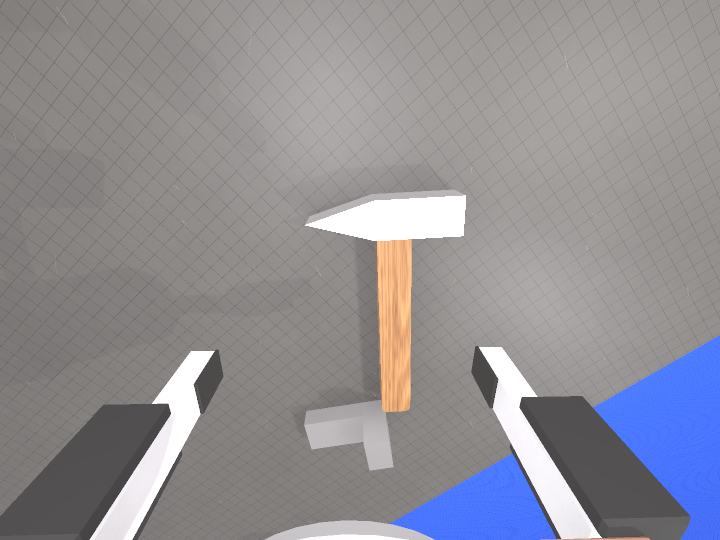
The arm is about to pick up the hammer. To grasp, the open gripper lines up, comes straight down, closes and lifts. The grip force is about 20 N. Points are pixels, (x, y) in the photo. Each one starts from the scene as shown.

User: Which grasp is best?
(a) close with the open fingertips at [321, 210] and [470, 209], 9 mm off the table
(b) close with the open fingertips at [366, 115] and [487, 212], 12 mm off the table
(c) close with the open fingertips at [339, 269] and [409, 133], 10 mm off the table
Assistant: (c)
